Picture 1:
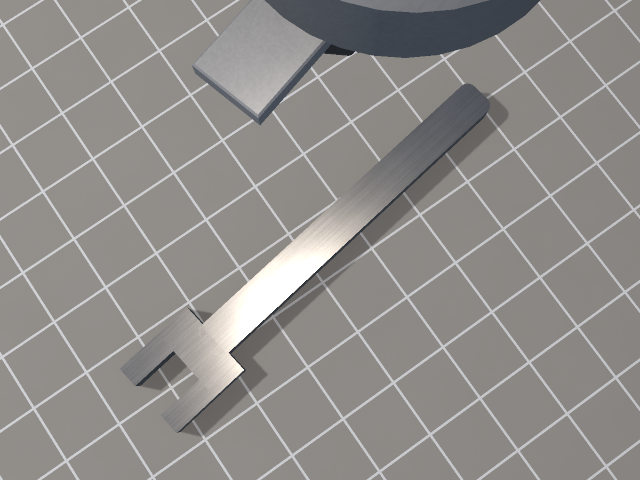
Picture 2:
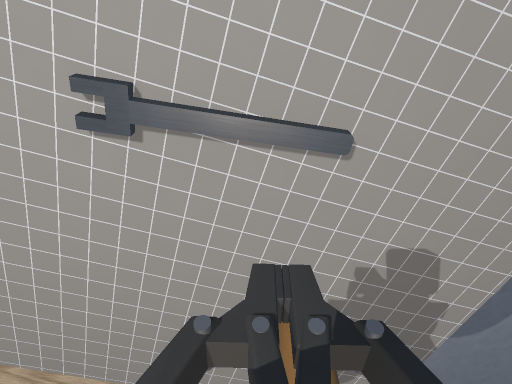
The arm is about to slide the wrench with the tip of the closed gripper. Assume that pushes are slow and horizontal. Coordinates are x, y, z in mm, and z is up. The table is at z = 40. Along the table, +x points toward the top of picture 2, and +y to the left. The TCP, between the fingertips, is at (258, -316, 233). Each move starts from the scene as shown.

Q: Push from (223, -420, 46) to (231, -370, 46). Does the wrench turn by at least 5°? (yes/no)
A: no

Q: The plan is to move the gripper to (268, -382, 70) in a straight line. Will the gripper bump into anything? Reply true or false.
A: false

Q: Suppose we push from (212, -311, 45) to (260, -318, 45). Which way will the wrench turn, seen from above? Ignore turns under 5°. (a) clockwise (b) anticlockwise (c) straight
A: b

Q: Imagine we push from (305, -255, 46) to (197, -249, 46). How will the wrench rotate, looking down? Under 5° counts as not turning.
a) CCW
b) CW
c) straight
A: a

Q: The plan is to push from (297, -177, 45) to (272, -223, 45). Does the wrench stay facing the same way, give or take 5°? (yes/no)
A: yes

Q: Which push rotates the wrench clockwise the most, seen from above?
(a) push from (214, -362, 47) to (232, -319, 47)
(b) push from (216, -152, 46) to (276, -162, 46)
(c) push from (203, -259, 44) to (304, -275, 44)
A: (b)

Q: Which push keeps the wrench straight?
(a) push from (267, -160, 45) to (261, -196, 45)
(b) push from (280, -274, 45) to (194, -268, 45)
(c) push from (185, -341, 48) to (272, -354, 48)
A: (a)

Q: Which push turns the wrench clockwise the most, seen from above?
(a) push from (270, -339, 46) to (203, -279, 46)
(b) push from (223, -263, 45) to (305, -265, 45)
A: (a)
